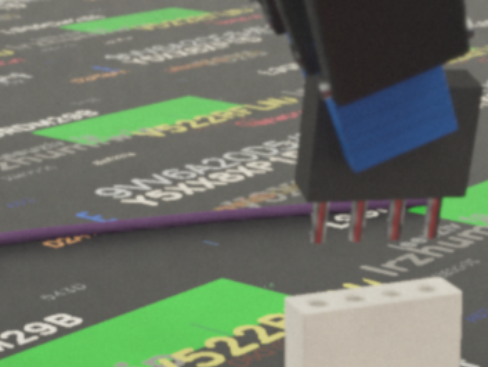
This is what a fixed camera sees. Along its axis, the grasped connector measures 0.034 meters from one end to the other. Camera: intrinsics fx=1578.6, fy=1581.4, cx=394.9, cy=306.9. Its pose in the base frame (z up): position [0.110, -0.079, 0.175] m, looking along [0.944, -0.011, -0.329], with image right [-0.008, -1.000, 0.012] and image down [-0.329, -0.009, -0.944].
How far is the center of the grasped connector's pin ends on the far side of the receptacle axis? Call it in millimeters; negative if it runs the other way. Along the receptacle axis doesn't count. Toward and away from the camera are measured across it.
+0.5
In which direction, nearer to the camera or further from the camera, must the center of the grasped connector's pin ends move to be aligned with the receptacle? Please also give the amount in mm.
0.5 mm nearer
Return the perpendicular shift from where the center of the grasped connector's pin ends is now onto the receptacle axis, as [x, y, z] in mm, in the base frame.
[-0.5, -0.1, 0.0]
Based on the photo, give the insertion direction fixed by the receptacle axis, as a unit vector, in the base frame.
[0.00, 0.00, -1.00]
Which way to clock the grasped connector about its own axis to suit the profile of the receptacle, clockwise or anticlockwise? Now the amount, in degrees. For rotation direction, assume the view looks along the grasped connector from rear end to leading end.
4.6° anticlockwise
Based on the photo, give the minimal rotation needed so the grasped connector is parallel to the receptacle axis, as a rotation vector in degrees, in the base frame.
[-6, 10, 0]
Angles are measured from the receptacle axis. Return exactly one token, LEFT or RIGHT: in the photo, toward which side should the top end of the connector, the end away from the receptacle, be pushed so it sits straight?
LEFT
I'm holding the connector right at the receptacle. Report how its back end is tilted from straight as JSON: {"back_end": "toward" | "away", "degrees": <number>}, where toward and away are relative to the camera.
{"back_end": "toward", "degrees": 10.0}
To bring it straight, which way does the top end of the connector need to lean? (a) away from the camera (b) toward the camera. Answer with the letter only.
a
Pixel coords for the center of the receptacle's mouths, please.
(374, 295)
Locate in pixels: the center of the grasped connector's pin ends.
(374, 237)
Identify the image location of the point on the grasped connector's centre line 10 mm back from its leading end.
(380, 192)
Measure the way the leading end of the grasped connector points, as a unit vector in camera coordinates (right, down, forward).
[-0.13, 0.87, 0.48]
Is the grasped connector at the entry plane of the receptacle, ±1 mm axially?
no
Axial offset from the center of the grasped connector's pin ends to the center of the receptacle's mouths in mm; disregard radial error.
12.0 mm
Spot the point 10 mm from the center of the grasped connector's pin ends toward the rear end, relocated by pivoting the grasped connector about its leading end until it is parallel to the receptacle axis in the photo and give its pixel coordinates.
(374, 189)
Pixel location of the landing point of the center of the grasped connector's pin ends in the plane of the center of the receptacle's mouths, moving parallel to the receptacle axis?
(373, 294)
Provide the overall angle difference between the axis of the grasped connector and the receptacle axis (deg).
11.8
